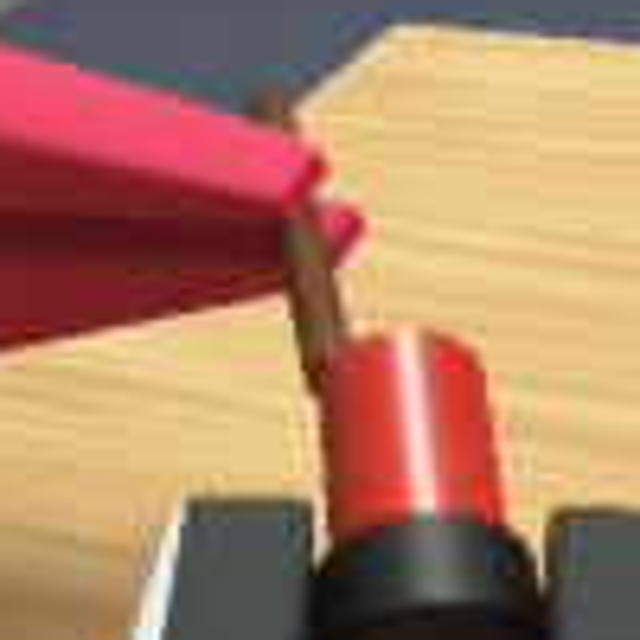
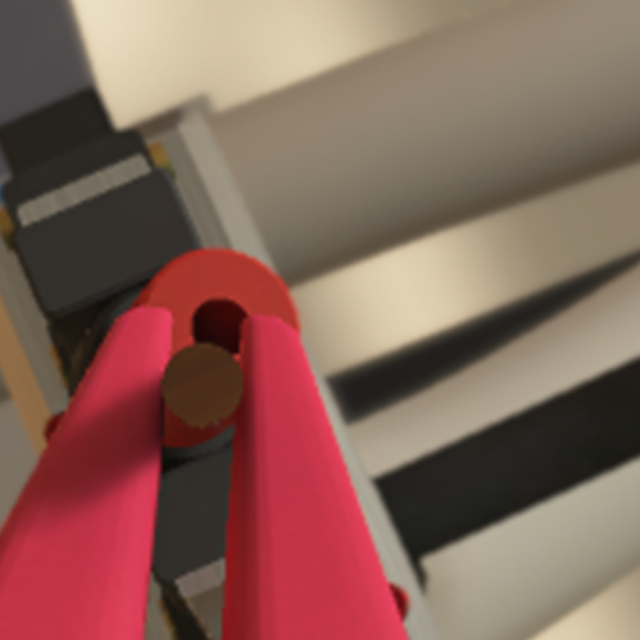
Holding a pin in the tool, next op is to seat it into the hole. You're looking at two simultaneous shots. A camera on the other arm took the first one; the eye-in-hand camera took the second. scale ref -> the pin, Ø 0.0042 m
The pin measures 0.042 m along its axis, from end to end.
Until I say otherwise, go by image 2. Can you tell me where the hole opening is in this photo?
(221, 328)

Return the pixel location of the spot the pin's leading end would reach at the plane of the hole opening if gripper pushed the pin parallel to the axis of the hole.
(189, 408)

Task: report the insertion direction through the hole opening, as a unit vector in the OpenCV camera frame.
[-0.23, 0.22, 0.95]

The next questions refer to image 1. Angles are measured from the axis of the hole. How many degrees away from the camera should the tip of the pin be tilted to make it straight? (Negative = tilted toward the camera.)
15°

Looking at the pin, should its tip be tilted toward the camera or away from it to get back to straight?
away

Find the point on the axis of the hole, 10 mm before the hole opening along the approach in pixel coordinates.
(388, 275)

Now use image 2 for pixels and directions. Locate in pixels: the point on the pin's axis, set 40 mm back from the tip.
(202, 385)

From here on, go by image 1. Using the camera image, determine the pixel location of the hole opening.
(400, 379)

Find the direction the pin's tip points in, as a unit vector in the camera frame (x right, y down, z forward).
[0.16, 0.46, -0.87]

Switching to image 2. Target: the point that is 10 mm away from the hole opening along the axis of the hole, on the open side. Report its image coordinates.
(253, 296)

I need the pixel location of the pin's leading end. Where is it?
(201, 398)

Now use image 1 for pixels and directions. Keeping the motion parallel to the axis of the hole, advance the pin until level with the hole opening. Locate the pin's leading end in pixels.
(336, 421)

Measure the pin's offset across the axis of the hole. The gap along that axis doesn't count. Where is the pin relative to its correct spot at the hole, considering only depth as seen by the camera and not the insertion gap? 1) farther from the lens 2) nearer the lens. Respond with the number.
1

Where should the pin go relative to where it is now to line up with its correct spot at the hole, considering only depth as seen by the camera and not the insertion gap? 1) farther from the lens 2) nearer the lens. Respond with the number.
2

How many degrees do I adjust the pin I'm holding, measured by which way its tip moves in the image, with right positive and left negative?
-5°

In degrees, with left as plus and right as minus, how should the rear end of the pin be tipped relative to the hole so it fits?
-5°

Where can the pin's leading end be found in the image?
(332, 379)

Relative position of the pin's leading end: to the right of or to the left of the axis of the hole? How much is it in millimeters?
left, 5 mm

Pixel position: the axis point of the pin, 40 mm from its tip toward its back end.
(272, 120)

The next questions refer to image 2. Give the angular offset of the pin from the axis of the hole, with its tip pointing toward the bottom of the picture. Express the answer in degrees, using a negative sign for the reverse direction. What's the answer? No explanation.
-10

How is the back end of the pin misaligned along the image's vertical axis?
Tilted down
